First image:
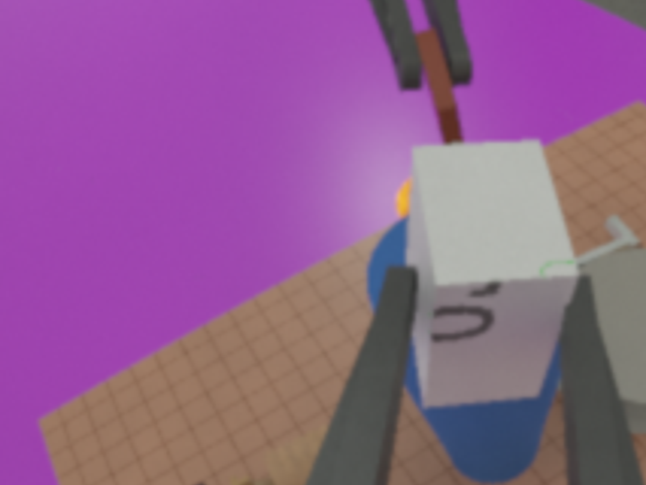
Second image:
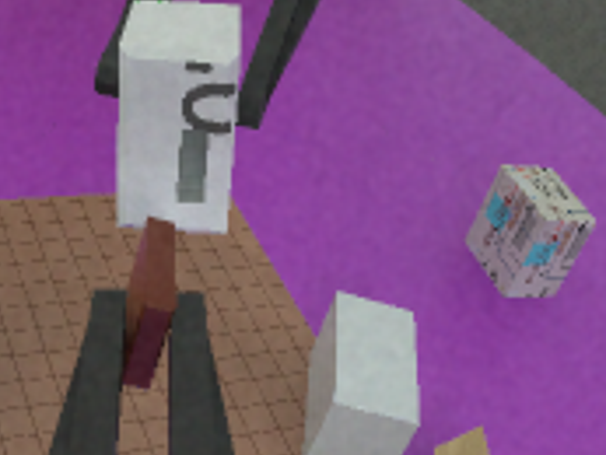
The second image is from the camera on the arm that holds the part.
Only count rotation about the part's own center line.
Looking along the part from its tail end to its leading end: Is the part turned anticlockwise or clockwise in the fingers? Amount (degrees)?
Clockwise, 12°
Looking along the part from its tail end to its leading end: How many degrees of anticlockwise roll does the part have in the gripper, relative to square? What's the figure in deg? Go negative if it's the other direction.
-12
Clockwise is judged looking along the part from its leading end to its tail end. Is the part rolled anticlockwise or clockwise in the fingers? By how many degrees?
Anticlockwise, 12°
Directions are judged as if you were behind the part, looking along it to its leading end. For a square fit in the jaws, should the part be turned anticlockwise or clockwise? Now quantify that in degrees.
Anticlockwise, 12°
